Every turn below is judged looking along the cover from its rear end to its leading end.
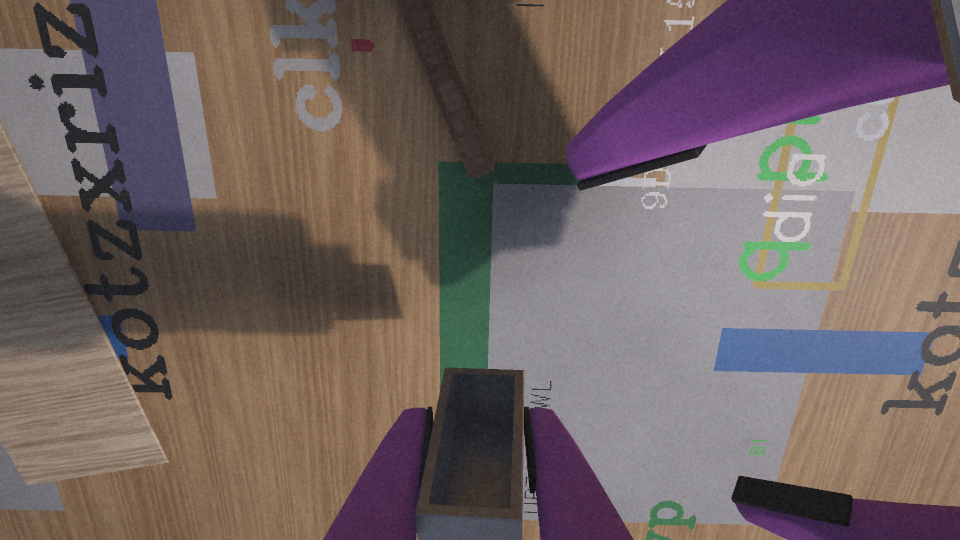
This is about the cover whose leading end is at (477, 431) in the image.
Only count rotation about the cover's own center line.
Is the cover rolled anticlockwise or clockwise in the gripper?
Anticlockwise

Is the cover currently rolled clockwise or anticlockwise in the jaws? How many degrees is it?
Anticlockwise, 5°
